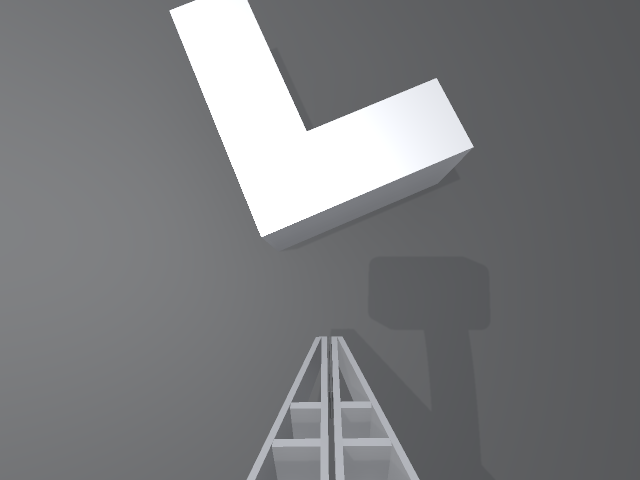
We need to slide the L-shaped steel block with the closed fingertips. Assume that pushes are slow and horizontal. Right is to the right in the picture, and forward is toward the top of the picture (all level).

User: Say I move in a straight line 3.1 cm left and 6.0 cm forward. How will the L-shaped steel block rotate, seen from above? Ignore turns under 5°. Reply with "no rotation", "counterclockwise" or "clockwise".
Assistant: clockwise

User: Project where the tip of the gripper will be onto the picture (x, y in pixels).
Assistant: (241, 171)

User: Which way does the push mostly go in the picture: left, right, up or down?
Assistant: up

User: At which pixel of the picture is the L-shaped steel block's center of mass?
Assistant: (301, 139)
